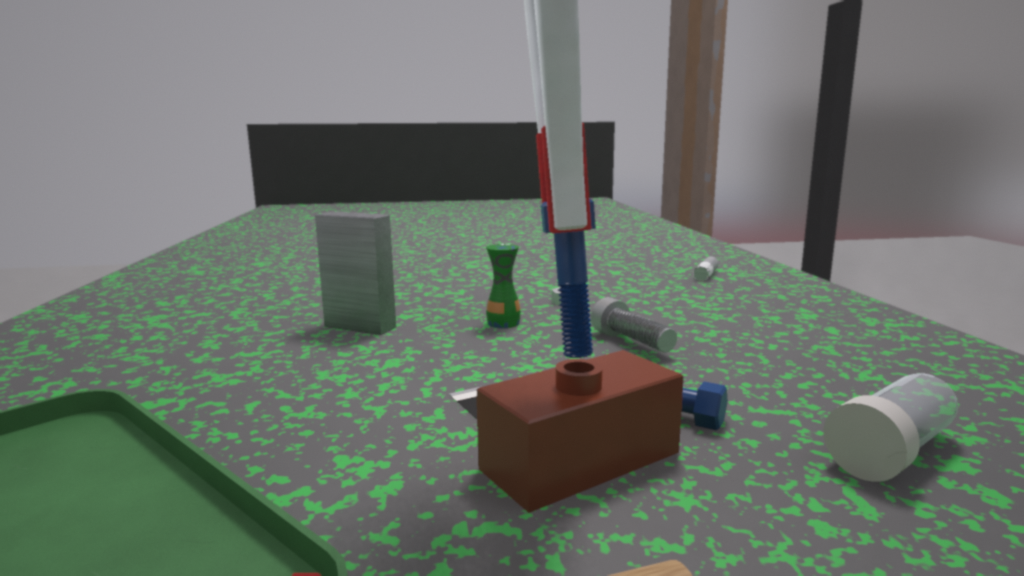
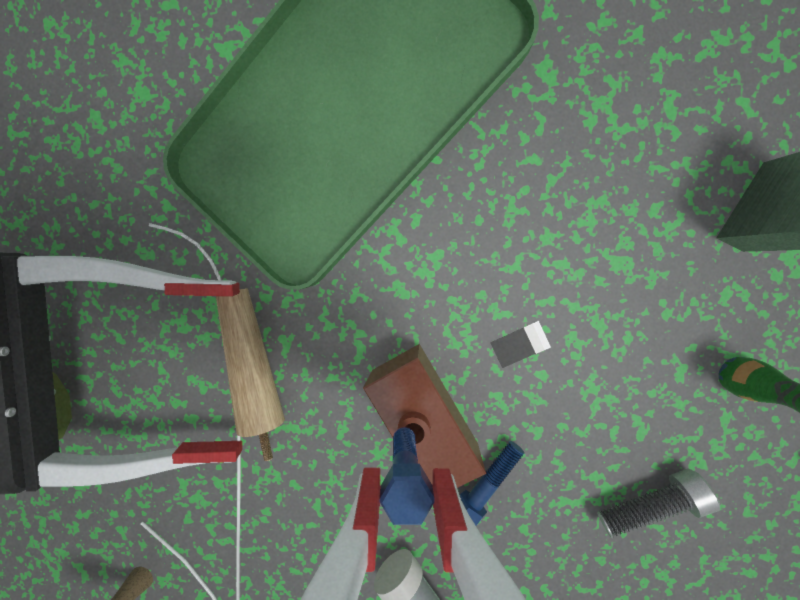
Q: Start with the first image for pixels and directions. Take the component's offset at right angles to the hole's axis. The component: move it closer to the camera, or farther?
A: Farther

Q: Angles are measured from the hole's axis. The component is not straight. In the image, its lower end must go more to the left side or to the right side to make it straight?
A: left

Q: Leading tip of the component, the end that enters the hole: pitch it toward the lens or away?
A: Away

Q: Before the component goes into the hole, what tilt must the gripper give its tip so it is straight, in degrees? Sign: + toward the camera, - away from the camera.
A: -5°
